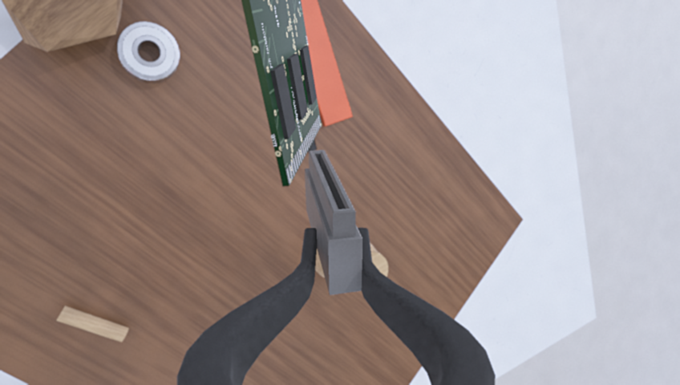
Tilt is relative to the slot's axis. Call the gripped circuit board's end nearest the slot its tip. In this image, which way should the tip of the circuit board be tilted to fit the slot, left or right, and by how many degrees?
Left, 8 degrees

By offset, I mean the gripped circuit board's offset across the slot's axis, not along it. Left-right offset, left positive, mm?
6 mm

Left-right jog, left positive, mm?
-6 mm

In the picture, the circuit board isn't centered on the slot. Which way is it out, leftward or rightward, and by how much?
Leftward, 6 mm

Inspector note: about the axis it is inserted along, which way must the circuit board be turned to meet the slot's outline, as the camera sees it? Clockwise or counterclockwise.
counterclockwise

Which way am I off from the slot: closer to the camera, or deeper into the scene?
Closer to the camera.

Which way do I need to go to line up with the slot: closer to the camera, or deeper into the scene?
Deeper into the scene.

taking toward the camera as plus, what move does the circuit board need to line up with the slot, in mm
-7 mm
